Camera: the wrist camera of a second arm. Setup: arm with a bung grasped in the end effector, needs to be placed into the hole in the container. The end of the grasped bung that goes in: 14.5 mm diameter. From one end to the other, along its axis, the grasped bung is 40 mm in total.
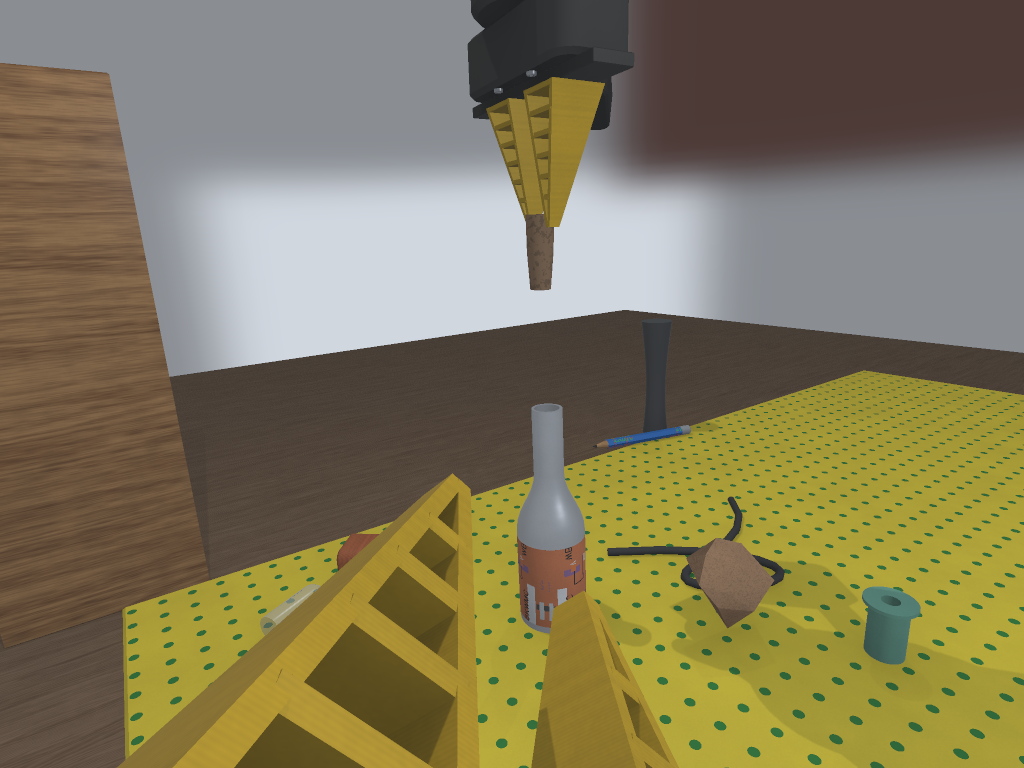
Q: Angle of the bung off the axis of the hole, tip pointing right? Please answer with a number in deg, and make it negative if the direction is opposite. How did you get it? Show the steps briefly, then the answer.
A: Tip at (540, 289)
30 mm back along its center line: (540, 232)
If it were straight, that would be at (538, 232)
The difference has a component of 1.3 px right
At about 1.86 px/mm, that's 1.3 / 1.86 = 0.7 mm
Its upper end leans asin(0.7 / 30) = 1° that way, so its tip points left
=> -1
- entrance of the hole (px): (546, 407)
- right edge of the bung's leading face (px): (550, 288)
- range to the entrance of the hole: 33.4 cm
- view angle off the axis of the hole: 73°
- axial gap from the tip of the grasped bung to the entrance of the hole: 67.8 mm
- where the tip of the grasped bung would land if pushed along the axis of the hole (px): (544, 406)
